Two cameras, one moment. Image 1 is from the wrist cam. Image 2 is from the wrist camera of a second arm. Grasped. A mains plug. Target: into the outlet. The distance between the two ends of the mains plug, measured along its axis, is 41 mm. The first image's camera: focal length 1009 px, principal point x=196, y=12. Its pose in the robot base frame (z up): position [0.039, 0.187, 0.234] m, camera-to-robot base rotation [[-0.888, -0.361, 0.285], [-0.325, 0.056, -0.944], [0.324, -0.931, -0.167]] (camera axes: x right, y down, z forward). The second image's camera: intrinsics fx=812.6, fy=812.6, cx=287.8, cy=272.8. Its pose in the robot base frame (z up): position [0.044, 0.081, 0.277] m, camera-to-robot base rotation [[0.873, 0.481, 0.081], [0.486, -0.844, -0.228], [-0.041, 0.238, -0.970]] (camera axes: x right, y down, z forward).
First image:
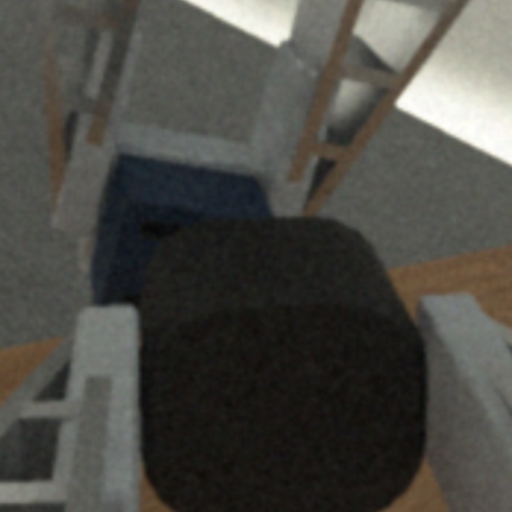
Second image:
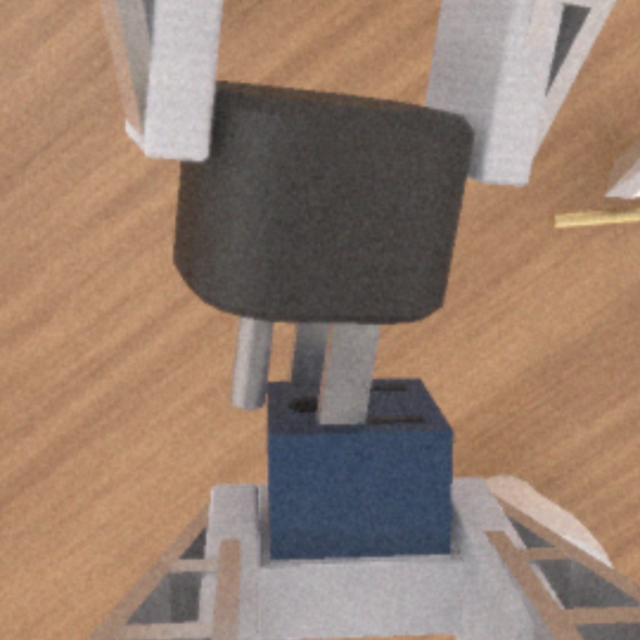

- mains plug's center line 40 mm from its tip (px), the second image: x=328, y=104
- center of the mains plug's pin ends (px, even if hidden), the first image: x=251, y=267
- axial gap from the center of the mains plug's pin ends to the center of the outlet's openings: 1.7 mm
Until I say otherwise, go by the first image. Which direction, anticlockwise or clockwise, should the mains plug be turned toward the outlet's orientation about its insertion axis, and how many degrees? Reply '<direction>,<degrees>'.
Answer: clockwise,15
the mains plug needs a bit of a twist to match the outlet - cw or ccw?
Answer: cw
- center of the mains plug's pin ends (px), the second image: x=288, y=403
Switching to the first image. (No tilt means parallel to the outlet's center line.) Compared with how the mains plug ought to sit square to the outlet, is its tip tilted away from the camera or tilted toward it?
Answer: Away from the camera
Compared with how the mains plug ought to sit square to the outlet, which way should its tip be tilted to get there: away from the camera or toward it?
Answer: Toward it
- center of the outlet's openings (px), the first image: x=186, y=274
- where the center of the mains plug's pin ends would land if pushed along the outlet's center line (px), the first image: x=249, y=261
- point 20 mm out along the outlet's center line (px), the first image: x=207, y=351
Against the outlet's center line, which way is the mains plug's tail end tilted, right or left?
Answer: left
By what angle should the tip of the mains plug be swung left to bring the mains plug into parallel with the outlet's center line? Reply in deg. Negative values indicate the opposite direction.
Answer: 4
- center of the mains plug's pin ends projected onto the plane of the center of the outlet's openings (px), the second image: x=288, y=415
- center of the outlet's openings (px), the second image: x=351, y=403
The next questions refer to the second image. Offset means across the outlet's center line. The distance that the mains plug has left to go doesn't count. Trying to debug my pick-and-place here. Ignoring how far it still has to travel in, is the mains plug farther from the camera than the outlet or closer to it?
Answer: Closer
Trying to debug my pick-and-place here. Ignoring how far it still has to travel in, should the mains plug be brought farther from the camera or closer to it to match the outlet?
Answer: Farther
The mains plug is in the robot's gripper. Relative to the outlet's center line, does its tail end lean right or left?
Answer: right
